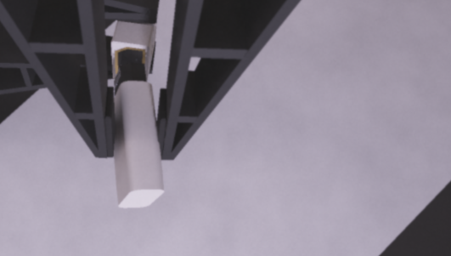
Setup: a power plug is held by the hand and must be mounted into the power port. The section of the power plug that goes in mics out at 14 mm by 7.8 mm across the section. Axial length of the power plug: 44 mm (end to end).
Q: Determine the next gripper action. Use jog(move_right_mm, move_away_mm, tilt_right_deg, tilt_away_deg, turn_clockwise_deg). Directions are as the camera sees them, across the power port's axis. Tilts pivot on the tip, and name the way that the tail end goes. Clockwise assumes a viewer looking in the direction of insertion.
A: jog(0.0, -0.2, -16, -7, -14)
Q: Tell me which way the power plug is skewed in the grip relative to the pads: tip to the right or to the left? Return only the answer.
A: Left
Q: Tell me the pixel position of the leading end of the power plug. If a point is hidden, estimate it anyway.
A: (127, 74)
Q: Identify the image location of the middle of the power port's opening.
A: (129, 64)
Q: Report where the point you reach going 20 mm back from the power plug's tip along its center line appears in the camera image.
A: (133, 127)
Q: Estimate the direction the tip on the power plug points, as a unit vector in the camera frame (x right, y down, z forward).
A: [-0.09, -0.94, 0.33]
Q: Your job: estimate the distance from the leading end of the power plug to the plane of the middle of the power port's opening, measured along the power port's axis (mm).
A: 4.1
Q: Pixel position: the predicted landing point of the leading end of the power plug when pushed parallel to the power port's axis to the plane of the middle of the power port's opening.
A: (129, 64)
